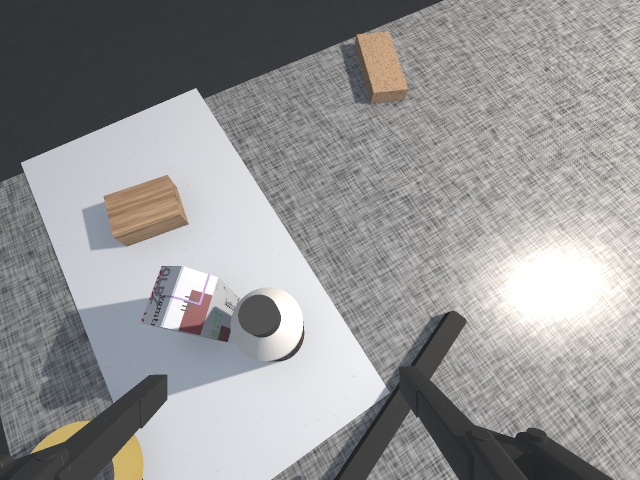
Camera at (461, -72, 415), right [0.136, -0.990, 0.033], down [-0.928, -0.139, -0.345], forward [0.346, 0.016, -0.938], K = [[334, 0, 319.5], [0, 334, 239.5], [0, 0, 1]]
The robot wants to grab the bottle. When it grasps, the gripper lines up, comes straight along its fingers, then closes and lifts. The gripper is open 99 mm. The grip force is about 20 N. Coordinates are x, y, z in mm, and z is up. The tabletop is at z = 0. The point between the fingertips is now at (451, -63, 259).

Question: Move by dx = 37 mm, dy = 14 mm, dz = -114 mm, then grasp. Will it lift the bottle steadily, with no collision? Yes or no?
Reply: Yes

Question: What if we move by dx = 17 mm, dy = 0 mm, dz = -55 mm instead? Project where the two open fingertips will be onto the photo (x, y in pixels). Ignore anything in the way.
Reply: (212, 349) and (377, 344)

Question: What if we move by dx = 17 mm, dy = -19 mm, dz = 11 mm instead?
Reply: (215, 350) and (453, 342)

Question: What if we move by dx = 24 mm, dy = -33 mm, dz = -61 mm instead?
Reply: (270, 346) and (428, 341)

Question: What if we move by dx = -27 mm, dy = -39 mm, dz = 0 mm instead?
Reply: (244, 475) and (490, 463)

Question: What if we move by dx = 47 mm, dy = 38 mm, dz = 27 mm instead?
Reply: (81, 248) and (329, 244)

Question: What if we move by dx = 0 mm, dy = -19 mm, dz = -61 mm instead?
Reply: (239, 384) and (404, 378)

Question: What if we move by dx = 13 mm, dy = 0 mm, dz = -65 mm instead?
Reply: (215, 356) and (373, 351)

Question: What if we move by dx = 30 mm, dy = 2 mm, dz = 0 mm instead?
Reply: (183, 315) and (399, 309)
